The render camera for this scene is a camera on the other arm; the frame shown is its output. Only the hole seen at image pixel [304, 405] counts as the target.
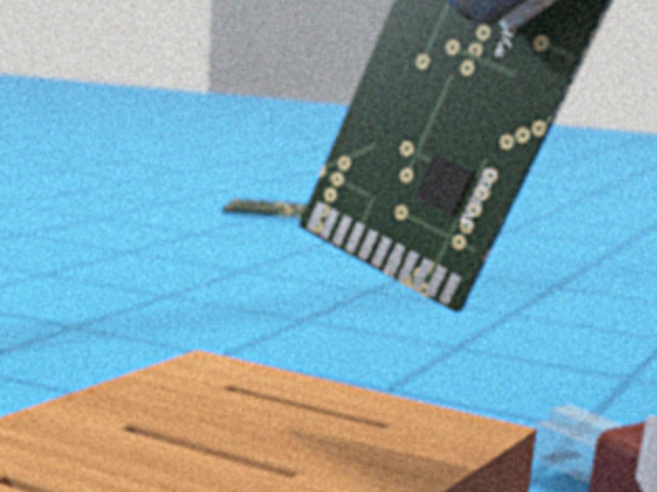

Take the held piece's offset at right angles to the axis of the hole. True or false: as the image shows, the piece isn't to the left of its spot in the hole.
True
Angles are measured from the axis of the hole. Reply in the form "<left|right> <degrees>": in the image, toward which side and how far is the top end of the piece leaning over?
right 20
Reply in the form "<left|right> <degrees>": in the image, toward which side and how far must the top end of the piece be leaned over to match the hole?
left 20
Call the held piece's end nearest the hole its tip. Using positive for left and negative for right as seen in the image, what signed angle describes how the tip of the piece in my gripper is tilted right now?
20°
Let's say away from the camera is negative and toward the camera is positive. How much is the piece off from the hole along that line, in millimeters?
+4.9 mm
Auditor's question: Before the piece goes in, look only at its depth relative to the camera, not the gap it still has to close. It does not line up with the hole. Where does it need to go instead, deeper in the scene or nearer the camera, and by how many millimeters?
Deeper in the scene, 4.9 mm
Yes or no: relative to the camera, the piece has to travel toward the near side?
No
